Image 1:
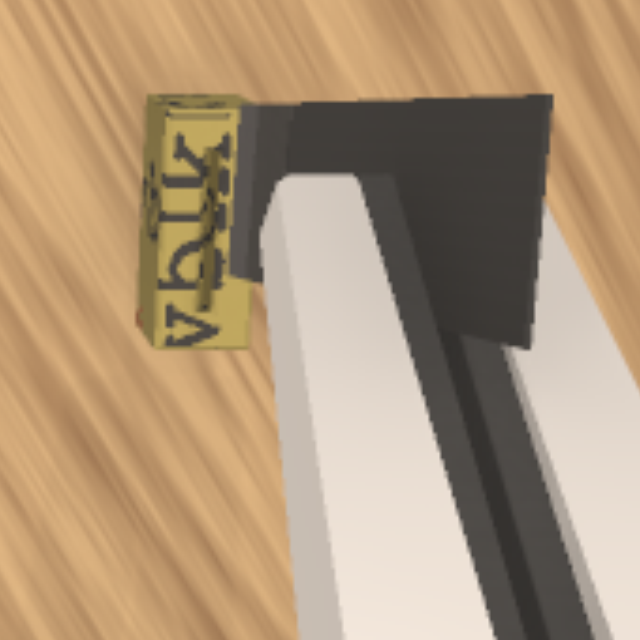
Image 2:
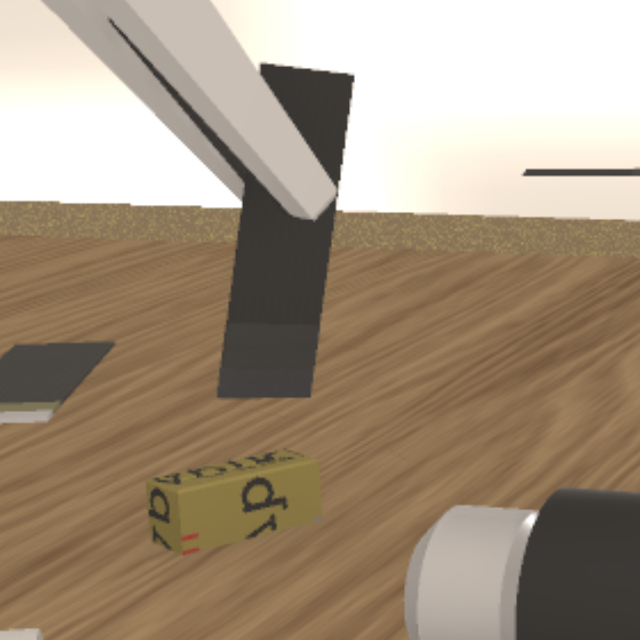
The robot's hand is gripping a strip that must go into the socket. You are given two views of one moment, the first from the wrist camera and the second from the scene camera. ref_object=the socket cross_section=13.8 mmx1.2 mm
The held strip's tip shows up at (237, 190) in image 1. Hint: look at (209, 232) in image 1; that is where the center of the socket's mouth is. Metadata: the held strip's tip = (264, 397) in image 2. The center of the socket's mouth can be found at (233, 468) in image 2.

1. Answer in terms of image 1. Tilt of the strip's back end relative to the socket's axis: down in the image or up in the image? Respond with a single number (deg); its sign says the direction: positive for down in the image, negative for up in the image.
-9

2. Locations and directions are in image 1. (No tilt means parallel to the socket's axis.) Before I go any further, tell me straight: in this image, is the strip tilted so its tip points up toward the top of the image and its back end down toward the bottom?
No

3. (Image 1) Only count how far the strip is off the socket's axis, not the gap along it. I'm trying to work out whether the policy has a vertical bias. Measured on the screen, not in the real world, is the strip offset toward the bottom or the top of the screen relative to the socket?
Top

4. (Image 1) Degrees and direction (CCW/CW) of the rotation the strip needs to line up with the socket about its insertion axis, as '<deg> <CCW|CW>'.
4 CCW

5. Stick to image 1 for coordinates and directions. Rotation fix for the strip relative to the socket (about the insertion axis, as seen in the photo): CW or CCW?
CCW

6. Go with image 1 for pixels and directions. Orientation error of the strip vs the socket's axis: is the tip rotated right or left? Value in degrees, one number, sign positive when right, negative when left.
-6
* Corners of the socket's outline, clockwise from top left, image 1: (206, 150), (221, 150), (212, 312), (197, 312)
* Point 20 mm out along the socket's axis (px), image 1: (274, 294)
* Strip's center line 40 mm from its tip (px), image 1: (504, 219)
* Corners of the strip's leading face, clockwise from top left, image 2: (216, 396), (307, 396), (310, 398), (218, 398)
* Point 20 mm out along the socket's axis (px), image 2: (222, 318)
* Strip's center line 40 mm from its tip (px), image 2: (304, 95)
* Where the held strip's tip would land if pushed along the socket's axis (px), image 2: (268, 460)
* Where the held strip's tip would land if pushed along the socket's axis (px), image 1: (211, 169)

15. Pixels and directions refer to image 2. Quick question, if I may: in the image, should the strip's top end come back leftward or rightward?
It should come back 11° leftward.

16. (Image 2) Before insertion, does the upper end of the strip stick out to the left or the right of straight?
right

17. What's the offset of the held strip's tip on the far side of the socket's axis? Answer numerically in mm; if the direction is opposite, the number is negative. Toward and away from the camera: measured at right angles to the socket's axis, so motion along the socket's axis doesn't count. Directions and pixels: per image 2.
3

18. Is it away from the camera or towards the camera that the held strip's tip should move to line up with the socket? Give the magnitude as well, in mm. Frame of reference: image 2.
Towards, 3 mm
